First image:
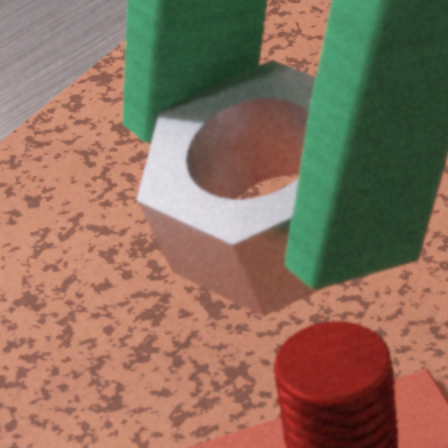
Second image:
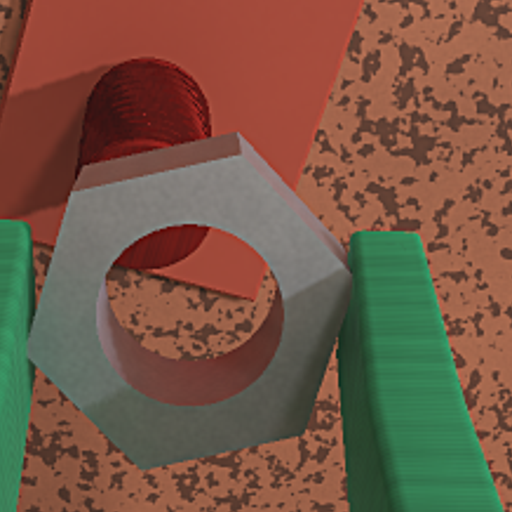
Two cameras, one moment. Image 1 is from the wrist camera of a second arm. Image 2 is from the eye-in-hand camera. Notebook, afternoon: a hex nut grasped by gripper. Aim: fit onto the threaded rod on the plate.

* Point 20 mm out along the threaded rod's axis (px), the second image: (141, 272)
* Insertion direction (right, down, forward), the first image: [-0.01, 0.70, 0.71]
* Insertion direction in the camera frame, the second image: [-0.05, -0.45, 0.89]
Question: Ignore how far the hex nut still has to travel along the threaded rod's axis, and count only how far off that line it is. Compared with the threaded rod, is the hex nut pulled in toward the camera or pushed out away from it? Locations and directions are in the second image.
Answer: Pulled in
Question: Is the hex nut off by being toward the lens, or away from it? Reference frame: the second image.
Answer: Toward the lens, 2.3 mm.
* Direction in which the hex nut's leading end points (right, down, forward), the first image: [0.13, 0.58, 0.81]
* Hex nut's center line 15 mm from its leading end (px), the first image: (256, 157)
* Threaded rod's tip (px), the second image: (144, 208)
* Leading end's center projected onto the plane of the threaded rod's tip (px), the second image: (188, 192)
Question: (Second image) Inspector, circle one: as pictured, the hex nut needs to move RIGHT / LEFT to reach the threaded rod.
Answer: Left
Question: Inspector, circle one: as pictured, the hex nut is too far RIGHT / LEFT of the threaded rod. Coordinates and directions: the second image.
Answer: Right
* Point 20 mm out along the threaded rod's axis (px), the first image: (321, 266)
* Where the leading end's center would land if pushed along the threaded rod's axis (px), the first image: (299, 346)
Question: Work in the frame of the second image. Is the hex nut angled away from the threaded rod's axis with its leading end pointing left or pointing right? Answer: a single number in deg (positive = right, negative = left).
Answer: 1.3
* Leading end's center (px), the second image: (191, 278)
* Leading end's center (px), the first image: (283, 223)
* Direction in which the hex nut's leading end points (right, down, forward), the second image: [-0.03, -0.25, 0.97]
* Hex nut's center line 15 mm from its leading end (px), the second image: (190, 311)
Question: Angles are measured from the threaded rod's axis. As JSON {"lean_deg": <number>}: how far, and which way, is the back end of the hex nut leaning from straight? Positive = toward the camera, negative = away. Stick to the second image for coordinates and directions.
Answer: {"lean_deg": 12.2}
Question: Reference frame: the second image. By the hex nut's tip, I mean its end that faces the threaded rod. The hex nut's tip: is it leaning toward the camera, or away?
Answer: away
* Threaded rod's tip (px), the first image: (332, 358)
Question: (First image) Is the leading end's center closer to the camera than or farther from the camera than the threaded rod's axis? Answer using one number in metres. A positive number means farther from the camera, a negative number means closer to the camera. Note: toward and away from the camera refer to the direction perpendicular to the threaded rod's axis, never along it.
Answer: 0.0038
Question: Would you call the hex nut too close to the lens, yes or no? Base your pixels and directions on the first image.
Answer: No
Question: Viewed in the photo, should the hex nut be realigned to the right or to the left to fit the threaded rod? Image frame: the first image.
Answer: Right
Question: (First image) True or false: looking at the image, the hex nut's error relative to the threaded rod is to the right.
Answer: False
